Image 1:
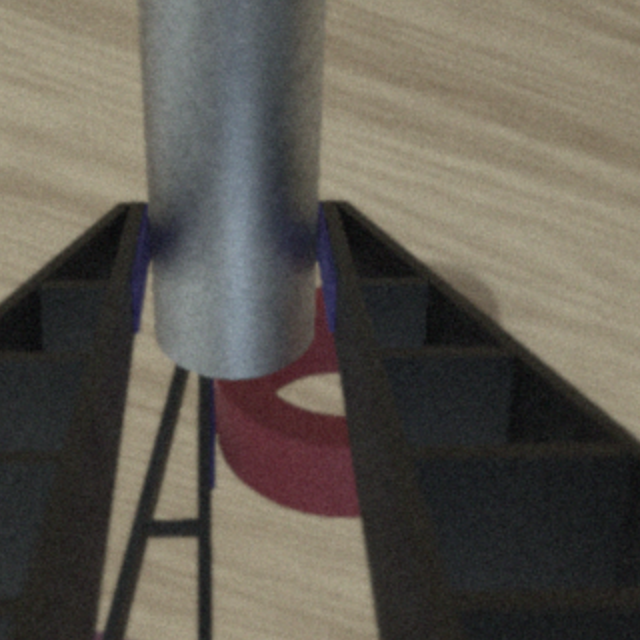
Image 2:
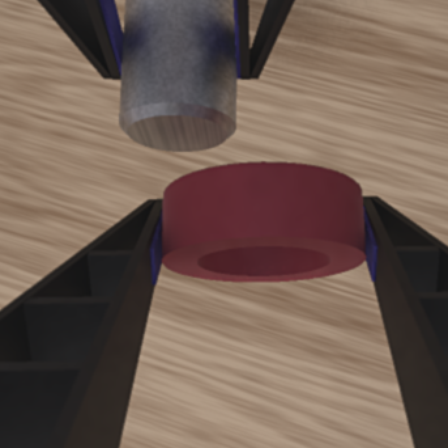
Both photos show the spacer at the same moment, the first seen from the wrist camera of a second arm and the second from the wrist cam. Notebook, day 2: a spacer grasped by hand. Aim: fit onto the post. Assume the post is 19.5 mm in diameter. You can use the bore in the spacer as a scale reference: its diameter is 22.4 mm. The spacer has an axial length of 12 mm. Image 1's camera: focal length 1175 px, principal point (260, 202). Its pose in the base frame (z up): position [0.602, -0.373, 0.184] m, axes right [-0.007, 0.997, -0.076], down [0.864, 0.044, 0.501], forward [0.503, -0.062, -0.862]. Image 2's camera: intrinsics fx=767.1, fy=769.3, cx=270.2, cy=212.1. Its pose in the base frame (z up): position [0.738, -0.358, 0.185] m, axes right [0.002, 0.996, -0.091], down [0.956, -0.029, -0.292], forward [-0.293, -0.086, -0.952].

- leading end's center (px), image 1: (342, 358)
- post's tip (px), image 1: (234, 336)
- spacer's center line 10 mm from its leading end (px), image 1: (340, 416)
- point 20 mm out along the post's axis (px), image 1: (235, 456)
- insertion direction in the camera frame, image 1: [0.01, -0.85, -0.52]
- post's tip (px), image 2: (177, 134)
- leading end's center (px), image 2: (262, 195)
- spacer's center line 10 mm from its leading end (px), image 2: (263, 252)
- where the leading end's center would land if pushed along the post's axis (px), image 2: (262, 147)
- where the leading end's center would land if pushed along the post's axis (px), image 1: (345, 304)
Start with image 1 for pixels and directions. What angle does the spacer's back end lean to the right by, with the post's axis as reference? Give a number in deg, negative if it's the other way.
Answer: 1
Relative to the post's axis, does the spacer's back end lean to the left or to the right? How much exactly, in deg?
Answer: right, 1°
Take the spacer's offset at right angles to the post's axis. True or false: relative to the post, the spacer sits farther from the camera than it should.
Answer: True
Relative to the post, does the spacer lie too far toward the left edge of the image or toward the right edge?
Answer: It lies too far toward the right edge.
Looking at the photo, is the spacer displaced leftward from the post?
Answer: No
